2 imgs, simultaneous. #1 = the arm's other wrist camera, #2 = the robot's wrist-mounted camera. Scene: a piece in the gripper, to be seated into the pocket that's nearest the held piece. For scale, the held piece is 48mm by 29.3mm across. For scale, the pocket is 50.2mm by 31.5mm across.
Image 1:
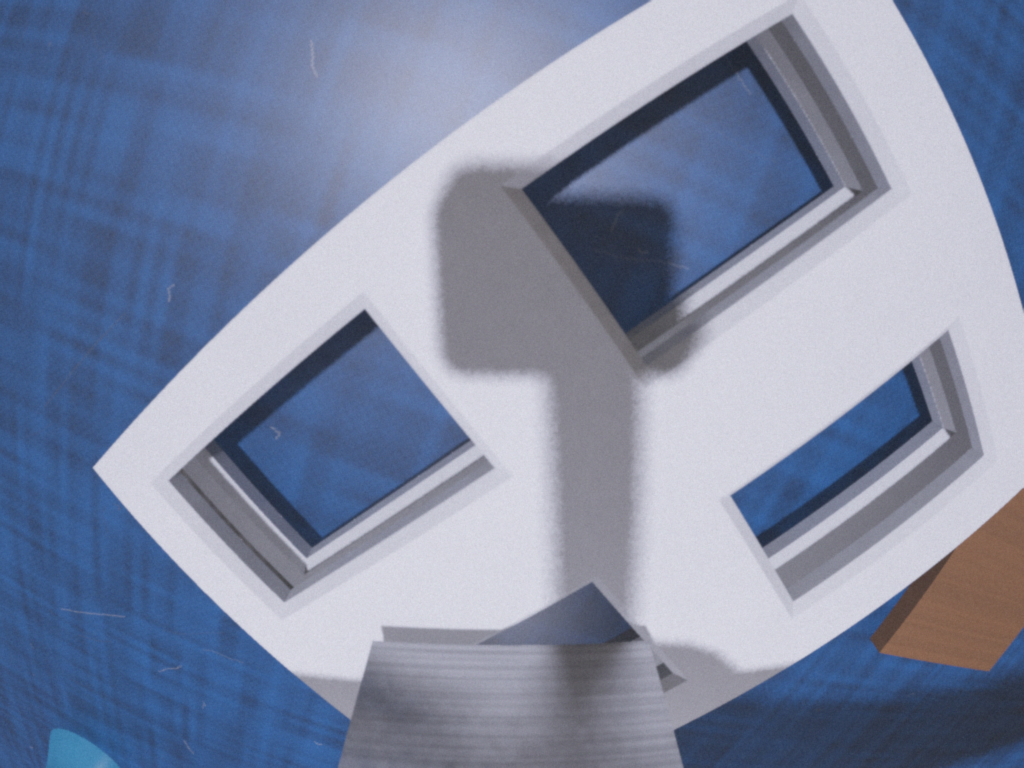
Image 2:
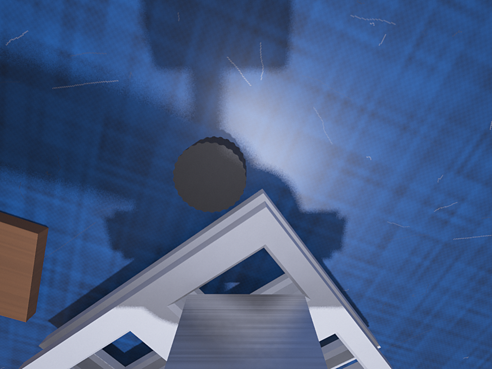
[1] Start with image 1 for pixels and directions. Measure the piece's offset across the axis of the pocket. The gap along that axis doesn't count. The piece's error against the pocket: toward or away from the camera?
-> Toward
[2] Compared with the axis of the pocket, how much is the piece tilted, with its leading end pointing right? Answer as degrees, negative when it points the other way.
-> 0
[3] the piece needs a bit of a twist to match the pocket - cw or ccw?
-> ccw
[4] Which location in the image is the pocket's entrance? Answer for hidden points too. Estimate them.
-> (527, 694)
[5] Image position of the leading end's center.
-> (510, 695)
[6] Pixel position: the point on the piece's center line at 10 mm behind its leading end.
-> (510, 736)
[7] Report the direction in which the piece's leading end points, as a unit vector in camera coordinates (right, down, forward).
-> [0.00, -0.32, 0.95]
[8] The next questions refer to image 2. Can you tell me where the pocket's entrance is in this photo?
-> (238, 303)
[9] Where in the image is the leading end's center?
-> (246, 319)
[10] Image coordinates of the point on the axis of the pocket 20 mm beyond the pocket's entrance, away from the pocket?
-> (236, 347)
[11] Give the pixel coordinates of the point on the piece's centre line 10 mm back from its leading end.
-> (246, 341)
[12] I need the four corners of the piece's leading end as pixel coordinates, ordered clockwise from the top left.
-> (190, 294), (301, 294), (296, 342), (195, 342)
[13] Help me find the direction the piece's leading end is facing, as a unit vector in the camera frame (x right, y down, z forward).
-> [0.00, -0.32, 0.95]
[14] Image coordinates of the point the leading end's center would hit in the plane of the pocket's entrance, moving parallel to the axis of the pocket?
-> (246, 310)
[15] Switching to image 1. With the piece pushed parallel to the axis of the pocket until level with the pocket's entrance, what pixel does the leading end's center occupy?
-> (510, 679)
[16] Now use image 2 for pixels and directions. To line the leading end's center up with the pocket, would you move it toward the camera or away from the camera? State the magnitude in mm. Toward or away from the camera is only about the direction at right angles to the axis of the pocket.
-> toward, 5 mm
